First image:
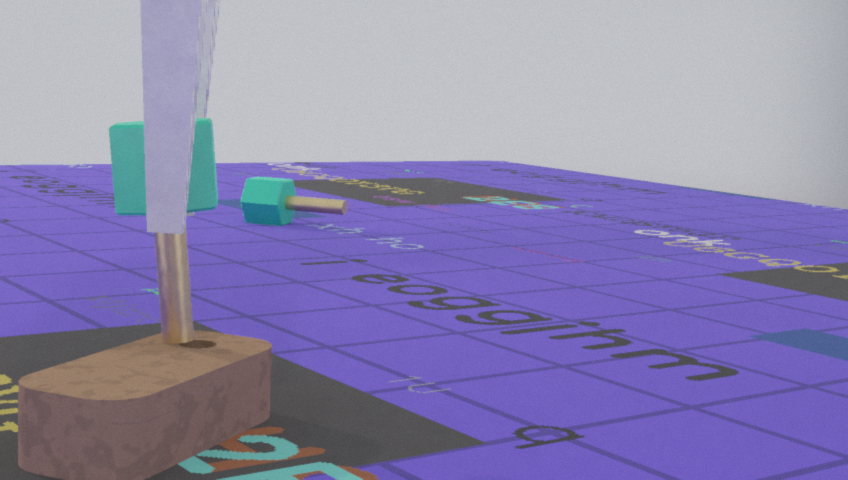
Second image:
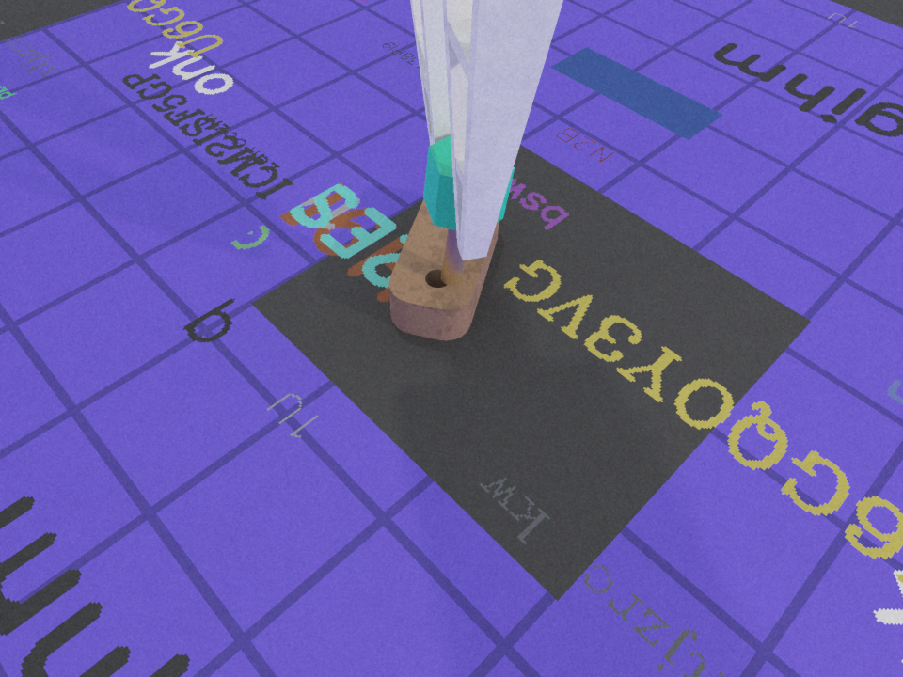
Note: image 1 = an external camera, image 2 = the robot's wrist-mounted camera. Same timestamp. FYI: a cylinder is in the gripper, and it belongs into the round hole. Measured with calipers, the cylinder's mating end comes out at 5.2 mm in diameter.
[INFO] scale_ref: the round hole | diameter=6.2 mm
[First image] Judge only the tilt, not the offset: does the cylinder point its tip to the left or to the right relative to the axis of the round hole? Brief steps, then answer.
Tip at (178, 340)
10 mm back along its center line: (173, 280)
If it were straight, that would be at (179, 280)
The difference has a component of 5.9 px to the left
At about 6.24 px/mm, that's 5.9 / 6.24 = 0.9 mm
Its top leans asin(0.9 / 10) = 5° that way, so its tip points to the right
Answer: right
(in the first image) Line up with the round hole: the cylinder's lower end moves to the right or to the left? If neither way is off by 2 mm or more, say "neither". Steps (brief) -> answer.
Tip at (178, 340), round hole at (197, 344)
Gap along the axis ≈ 0.4 mm
Pushed straight in, it lands at (178, 342)
Its miss has a component of 19.4 px to the left
Scale that way ≈ 6.19 px/mm
Offset = 19.4 / 6.19 = 3.1 mm
Answer: right
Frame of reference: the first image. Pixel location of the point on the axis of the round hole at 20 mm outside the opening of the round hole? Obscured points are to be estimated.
(200, 223)
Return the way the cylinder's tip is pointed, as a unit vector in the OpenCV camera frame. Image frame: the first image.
[0.05, 0.99, 0.14]
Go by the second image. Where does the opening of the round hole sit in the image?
(437, 278)
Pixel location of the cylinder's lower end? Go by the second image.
(451, 277)
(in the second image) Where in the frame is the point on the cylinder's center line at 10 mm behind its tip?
(456, 248)
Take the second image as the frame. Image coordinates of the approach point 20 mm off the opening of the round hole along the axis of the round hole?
(438, 216)
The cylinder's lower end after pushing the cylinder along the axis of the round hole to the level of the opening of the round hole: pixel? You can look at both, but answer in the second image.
(451, 279)
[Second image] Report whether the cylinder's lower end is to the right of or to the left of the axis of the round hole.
right
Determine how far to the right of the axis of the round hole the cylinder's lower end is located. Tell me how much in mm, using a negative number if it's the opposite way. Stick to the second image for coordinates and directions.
3.3
